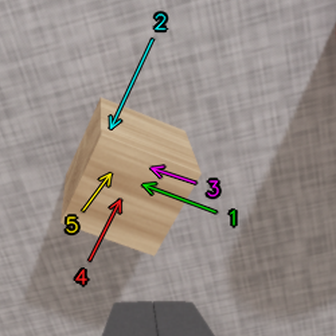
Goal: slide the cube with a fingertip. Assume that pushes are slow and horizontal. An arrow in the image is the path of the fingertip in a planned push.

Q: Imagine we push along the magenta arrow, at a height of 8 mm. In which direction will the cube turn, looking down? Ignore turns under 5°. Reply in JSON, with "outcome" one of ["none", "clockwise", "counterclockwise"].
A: {"outcome": "none"}
